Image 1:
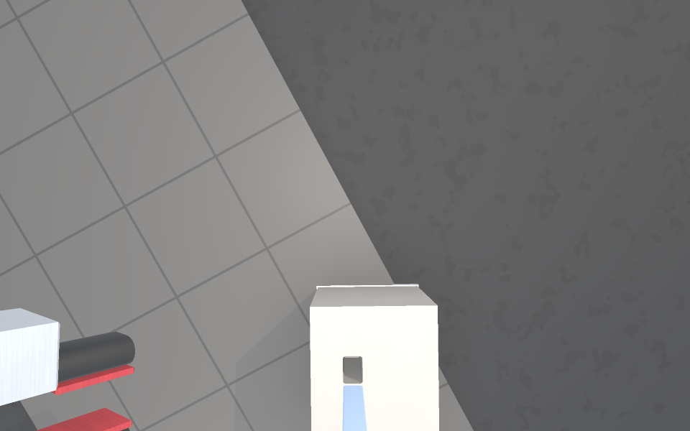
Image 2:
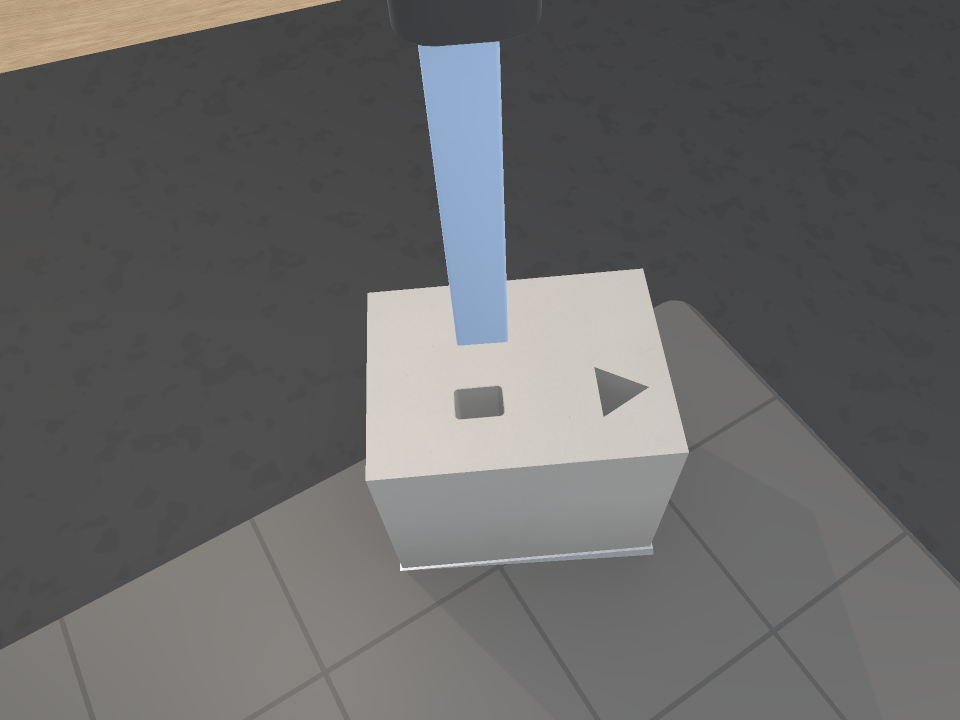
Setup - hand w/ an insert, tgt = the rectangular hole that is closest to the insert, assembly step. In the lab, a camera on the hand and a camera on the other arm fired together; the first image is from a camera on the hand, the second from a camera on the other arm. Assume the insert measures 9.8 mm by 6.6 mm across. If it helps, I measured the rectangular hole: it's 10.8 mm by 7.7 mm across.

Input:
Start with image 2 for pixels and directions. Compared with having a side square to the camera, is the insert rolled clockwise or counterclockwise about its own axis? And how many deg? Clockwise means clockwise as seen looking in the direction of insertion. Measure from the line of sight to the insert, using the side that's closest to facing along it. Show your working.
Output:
Across its tip, its midline runs from (456, 331) to (506, 327)
Square to the camera, that would run from (456, 331) to (506, 327)
So it's rolled about 0°
Final answer: 0 deg
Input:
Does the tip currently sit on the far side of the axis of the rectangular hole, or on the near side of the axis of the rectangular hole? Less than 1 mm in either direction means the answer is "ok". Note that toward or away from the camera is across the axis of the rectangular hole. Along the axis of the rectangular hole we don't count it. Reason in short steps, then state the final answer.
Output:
Image 2: tip at (481, 329), rectangular hole at (478, 402)
Image 1: tip at (353, 399), rectangular hole at (352, 370)
Let g be the gap along the axis, d the offset away from image 2's camera, and s the offset to the right in image 2
s ≈ 1.8 mm
In image 2 it looks 13.7 mm out along the axis: 0.5 g + 0.87 d - 0.01 s = 13.7
In image 1 it looks -0.3 mm across the axis (right is positive): 1.0 d - 0.03 s = -0.3
Solving: g = 27.9 mm, d = -0.2 mm
Final answer: ok
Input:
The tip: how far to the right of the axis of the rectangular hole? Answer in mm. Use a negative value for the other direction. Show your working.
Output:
Tip at (481, 329), rectangular hole at (478, 402)
Gap along the axis ≈ 27.8 mm
Pushed straight in, it lands at (487, 402)
Its miss has a component of 8.3 px right
Scale that way ≈ 4.5 px/mm
Offset = 8.3 / 4.5 = 1.8 mm
Final answer: 1.8
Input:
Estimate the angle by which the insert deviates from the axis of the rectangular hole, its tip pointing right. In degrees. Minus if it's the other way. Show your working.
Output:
Tip at (481, 329)
50 mm back along its center line: (464, 116)
If it were straight, that would be at (464, 116)
The difference has a component of 0.0 px right
At about 7.37 px/mm, that's 0.0 / 7.37 = 0.0 mm
Its tail end leans asin(0.0 / 50) = 0° that way
Final answer: 0
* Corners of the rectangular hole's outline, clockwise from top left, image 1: (342, 356), (362, 356), (362, 383), (343, 383)
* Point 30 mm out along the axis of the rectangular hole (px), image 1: (353, 396)
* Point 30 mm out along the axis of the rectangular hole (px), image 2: (471, 322)
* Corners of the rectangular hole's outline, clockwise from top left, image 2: (453, 389), (501, 385), (504, 415), (455, 419)
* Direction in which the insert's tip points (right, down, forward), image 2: [0.05, 0.55, 0.84]
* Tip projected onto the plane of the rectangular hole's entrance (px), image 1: (352, 374)
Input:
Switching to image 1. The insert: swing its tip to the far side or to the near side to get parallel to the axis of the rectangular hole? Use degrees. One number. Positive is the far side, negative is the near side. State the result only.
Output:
0
